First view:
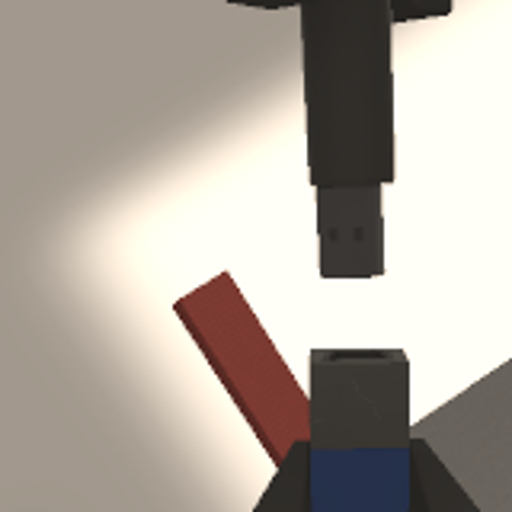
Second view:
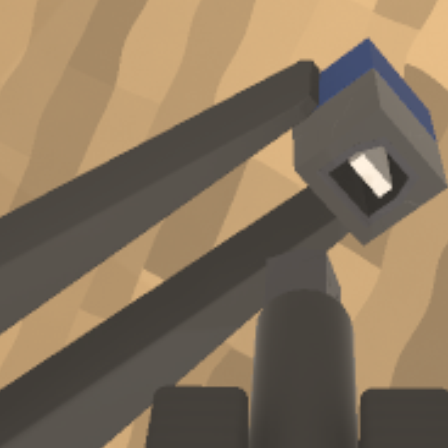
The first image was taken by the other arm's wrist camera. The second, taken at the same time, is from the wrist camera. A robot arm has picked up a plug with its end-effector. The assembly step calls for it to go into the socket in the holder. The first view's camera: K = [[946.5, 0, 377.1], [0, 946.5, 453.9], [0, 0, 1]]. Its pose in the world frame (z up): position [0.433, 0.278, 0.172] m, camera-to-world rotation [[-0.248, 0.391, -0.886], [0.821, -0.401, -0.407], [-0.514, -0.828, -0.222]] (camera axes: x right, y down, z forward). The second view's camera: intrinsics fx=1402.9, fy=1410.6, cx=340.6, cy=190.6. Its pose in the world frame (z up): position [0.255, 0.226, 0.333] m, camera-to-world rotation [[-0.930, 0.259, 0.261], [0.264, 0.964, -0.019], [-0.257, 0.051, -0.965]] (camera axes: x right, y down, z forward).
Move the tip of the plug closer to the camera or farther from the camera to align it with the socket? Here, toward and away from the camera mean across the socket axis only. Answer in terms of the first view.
farther
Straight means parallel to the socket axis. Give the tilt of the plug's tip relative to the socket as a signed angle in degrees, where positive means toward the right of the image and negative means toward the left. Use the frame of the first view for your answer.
+2°
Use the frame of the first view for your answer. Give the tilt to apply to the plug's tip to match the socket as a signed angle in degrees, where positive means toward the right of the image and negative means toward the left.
-2°
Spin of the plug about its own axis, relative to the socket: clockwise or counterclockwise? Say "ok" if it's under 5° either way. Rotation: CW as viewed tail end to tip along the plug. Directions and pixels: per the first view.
clockwise
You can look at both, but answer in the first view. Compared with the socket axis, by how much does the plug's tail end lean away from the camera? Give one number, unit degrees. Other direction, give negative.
-1
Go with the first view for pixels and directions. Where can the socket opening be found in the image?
[357, 355]
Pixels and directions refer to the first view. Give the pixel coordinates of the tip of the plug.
[355, 275]
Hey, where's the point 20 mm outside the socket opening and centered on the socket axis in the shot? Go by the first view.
[356, 221]
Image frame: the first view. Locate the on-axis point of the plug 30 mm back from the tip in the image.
[346, 41]
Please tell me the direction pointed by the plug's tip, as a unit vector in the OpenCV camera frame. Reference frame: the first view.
[0.03, 0.96, 0.27]
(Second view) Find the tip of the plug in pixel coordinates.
[305, 275]
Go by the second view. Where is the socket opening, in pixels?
[371, 178]
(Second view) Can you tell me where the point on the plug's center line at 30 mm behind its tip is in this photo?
[303, 423]
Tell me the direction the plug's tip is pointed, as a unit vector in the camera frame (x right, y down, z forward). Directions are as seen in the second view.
[-0.02, -0.47, 0.88]
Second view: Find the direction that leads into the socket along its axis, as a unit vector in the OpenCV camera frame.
[-0.05, -0.47, 0.88]
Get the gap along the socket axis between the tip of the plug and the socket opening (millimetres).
12.9 mm
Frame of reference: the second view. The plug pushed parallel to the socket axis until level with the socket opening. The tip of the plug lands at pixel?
[302, 224]
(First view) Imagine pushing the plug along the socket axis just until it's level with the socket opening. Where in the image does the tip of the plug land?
[356, 367]
